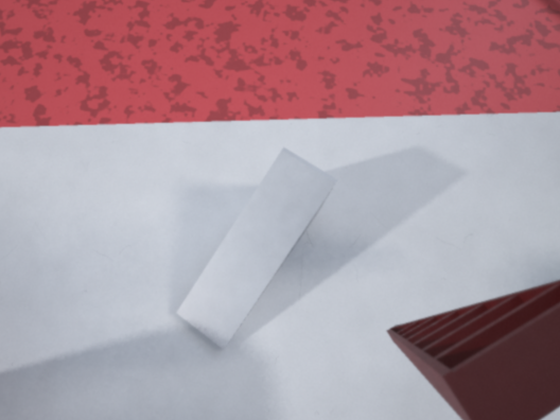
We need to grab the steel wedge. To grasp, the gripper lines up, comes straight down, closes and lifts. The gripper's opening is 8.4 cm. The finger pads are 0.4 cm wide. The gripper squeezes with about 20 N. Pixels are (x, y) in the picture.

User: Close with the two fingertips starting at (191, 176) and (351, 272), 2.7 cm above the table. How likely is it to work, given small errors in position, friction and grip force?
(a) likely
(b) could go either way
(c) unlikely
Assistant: b
